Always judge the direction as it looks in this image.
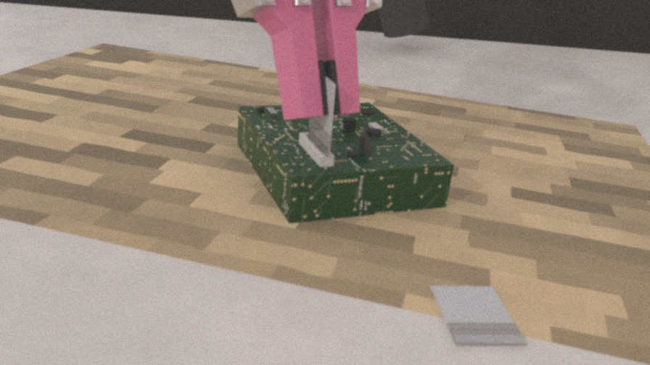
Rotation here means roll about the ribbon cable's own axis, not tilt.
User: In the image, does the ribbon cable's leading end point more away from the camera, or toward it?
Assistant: Away
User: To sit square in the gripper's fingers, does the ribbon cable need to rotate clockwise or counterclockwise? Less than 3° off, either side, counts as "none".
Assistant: Counterclockwise
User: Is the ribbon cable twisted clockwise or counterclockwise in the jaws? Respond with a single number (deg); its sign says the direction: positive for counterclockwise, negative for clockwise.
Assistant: -9
